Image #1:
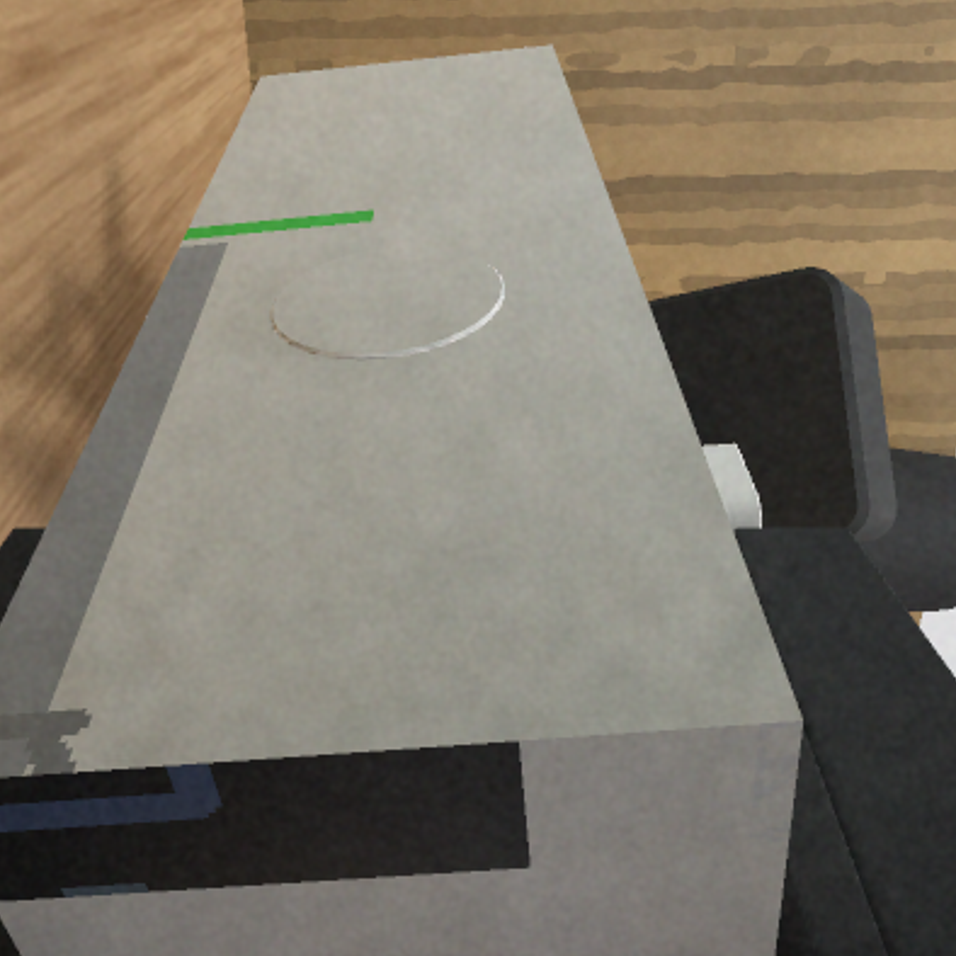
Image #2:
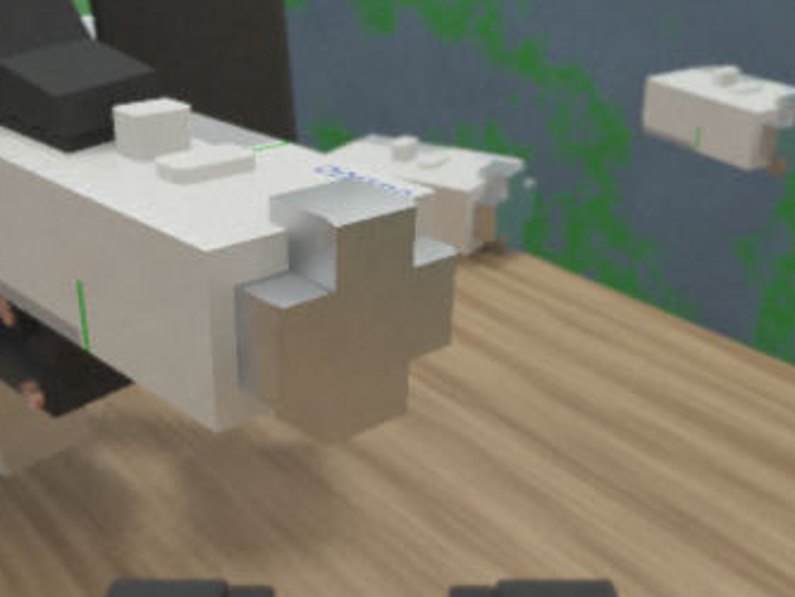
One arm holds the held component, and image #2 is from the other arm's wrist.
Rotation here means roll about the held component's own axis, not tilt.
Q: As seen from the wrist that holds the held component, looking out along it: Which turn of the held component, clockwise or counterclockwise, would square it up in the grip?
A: clockwise
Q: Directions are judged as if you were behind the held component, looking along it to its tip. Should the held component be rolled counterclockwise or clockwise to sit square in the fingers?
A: clockwise
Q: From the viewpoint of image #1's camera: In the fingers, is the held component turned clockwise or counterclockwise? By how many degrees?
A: counterclockwise, 6 degrees
